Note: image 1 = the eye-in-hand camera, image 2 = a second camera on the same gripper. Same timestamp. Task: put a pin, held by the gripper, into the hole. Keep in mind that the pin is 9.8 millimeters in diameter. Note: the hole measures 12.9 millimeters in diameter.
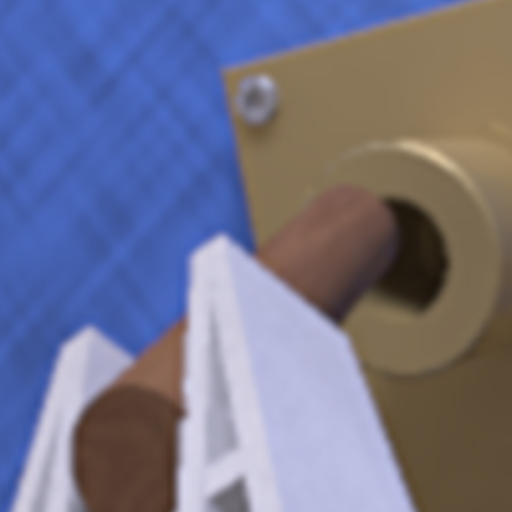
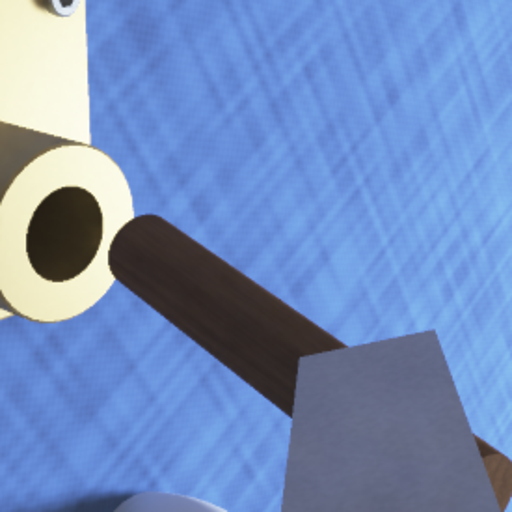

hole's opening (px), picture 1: (393, 257)
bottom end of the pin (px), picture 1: (350, 233)
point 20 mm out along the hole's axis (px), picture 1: (317, 274)
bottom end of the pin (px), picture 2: (141, 250)
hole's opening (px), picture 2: (65, 234)
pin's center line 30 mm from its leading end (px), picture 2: (281, 353)
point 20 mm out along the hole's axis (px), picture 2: (172, 270)
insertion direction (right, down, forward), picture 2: [-0.76, -0.21, 0.62]
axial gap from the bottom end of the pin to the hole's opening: 11.0 mm
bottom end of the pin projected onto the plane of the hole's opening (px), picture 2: (84, 231)
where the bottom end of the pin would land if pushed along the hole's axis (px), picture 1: (389, 226)

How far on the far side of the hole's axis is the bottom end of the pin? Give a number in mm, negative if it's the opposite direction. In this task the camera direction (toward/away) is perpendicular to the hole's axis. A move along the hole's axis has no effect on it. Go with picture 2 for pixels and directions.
3.0

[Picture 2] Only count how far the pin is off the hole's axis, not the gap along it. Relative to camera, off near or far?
Far

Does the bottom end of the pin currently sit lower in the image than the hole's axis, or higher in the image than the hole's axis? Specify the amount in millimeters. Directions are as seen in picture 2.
higher, 1.1 mm

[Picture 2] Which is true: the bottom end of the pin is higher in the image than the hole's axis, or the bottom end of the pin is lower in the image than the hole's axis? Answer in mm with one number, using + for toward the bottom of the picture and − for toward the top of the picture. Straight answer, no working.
-1.1

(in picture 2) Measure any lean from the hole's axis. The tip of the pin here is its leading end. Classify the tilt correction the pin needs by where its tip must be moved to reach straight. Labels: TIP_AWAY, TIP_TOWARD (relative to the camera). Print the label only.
TIP_TOWARD

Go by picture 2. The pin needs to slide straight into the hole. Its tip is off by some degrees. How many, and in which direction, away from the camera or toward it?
7 degrees, away from the camera.

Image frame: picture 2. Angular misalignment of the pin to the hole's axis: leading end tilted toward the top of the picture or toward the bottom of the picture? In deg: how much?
up, 12°

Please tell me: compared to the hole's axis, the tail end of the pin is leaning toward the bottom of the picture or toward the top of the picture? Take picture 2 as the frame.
down

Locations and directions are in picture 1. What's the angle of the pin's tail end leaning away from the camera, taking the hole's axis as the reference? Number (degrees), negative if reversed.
-8

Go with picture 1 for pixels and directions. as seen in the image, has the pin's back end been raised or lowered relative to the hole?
it's been lowered.

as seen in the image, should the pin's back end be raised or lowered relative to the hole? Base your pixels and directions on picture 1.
it should be raised.
